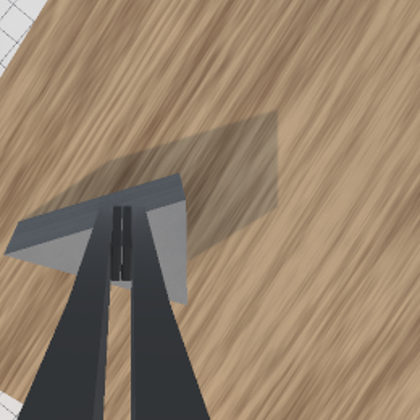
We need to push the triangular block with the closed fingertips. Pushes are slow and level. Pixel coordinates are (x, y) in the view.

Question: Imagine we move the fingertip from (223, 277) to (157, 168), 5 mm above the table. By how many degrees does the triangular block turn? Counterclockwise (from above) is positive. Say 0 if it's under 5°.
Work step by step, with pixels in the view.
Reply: In the view, it goes mostly up.
The center of mass is at (125, 235). Projected to the push's height, it's at (126, 224).
The push's line passes right of the center of mass.
Pushing up, right of the center of mass, turns it counterclockwise.
Answer: 20
